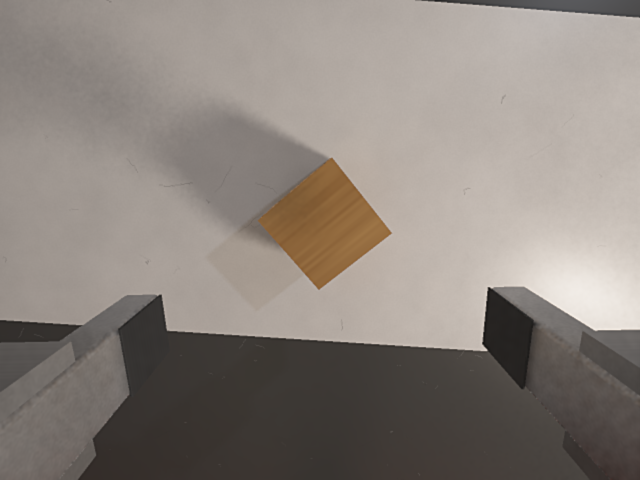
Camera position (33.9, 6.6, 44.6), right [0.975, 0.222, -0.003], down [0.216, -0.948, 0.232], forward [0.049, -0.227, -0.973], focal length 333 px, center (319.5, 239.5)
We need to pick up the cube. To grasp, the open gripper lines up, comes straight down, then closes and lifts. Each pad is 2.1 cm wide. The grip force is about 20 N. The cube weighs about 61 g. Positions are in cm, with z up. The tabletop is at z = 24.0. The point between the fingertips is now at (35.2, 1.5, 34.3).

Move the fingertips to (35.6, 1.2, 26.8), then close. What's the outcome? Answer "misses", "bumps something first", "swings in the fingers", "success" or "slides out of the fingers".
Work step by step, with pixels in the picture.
Open fingertips: (233, 266) and (426, 262)
Their height above the table: 2.8 cm
Way in: clear.
The fingers overlap it by 1.8 cm from their tips.
They meet a corner or a slope.
That's too steep for friction to hold.
Answer: slides out of the fingers

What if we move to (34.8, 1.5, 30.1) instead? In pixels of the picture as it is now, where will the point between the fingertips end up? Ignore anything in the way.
(316, 276)

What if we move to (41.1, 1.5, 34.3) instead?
(489, 354)

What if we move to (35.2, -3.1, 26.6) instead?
(306, 327)

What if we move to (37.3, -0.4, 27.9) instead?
(354, 304)

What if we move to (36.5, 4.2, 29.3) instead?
(364, 224)

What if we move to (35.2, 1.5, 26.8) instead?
(323, 257)

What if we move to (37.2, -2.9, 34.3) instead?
(351, 435)
